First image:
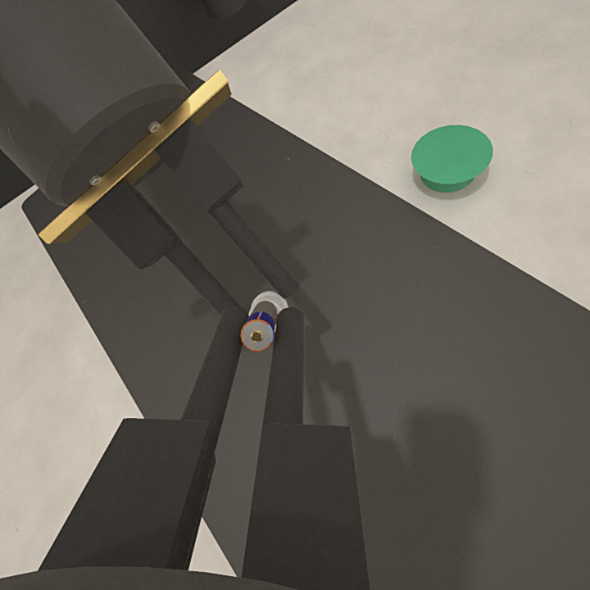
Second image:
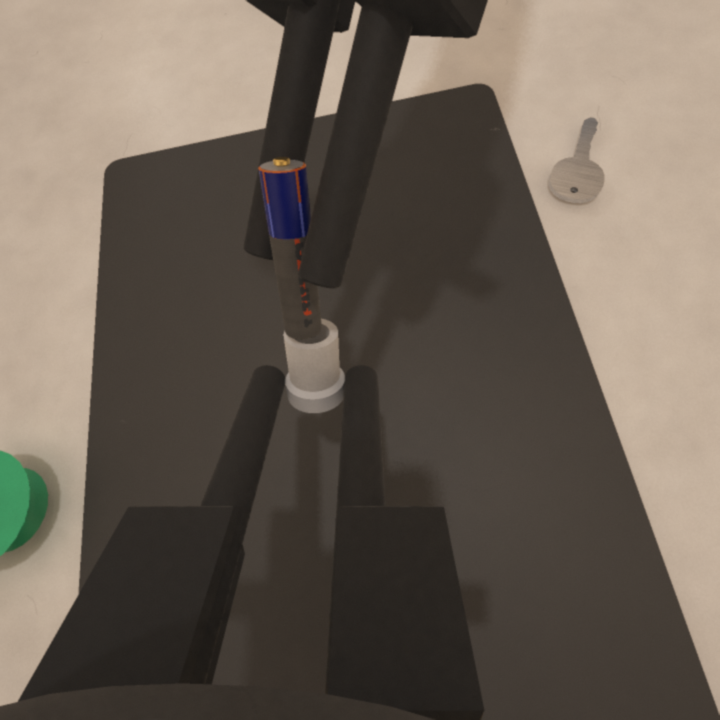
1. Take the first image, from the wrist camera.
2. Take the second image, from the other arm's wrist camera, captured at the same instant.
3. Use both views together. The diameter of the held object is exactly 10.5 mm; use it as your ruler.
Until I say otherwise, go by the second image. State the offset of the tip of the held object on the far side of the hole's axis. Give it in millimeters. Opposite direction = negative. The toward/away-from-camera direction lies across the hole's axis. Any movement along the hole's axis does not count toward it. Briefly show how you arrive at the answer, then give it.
Tip at (303, 330), hole at (310, 332)
Gap along the axis ≈ 2.3 mm
Pushed straight in, it lands at (304, 336)
Its miss has a component of 3.4 px nearer to the camera
Scale that way ≈ 1.99 px/mm
Offset = 3.4 / 1.99 = 1.7 mm
Answer: -1.7
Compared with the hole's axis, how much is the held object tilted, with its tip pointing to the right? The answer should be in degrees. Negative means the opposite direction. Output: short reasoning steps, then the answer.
Tip at (303, 330)
30 mm back along its center line: (290, 226)
If it were straight, that would be at (292, 227)
The difference has a component of 2.6 px to the left
At about 4.18 px/mm, that's 2.6 / 4.18 = 0.6 mm
Its rear end leans asin(0.6 / 30) = 1° that way, so its tip points to the right
Answer: 1
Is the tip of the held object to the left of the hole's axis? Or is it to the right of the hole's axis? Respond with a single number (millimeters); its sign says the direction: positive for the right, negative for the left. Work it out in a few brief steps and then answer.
Tip at (303, 330), hole at (310, 332)
Gap along the axis ≈ 2.3 mm
Pushed straight in, it lands at (304, 336)
Its miss has a component of 6.9 px to the left
Scale that way ≈ 3.47 px/mm
Offset = 6.9 / 3.47 = 2.0 mm
Answer: -2.0
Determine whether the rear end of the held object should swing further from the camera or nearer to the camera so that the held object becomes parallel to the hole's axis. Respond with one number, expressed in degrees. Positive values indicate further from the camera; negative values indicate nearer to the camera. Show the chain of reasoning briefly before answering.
If it were straight, the held object would be seen about 56° from end-on
It's seen about 57° from end-on
Its rear end leans 57 - 56 = 1° further from the camera, so its tip points nearer to the camera
Answer: -1
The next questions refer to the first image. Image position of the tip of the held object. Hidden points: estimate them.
(265, 312)
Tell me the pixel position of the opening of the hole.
(266, 317)
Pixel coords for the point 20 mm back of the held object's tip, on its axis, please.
(262, 321)
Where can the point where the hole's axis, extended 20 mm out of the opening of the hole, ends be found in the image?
(261, 326)
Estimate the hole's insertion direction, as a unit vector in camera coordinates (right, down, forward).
[0.00, -0.11, 0.99]
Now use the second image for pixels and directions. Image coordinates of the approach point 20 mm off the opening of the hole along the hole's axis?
(305, 270)
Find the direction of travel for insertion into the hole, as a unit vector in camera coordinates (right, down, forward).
[0.00, 0.78, 0.62]
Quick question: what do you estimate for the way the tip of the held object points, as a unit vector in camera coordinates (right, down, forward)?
[0.02, 0.80, 0.60]
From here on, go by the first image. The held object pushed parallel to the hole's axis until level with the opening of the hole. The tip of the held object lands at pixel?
(266, 311)
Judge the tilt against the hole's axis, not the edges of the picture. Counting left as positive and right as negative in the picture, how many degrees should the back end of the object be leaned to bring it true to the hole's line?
2°
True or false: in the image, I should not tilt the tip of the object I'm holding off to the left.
True
